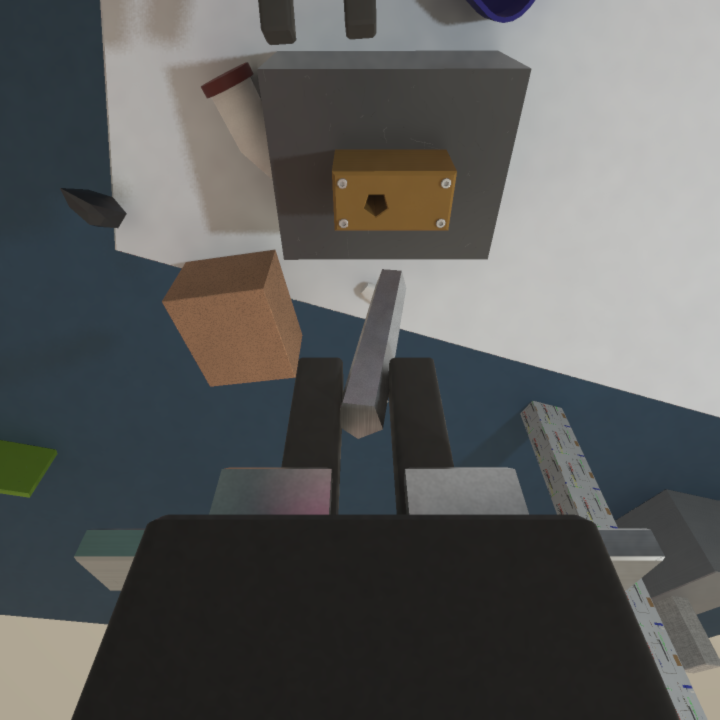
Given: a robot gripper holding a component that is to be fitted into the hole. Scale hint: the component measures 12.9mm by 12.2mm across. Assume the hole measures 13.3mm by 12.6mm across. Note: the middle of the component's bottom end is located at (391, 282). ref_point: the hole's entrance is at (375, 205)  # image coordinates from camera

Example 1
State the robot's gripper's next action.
Tilt the component's rear end 9° to the right and 8° further from the camera, pivoting on its tip. Move the component 0.0041 m to the left. Then guide it straight in.

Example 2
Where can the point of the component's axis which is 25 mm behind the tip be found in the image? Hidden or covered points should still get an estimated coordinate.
(384, 311)

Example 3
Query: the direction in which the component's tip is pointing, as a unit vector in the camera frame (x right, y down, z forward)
[0.16, -0.58, 0.80]

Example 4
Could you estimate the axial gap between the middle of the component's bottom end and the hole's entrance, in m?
0.0806 m

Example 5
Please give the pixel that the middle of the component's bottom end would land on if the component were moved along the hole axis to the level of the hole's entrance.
(383, 203)
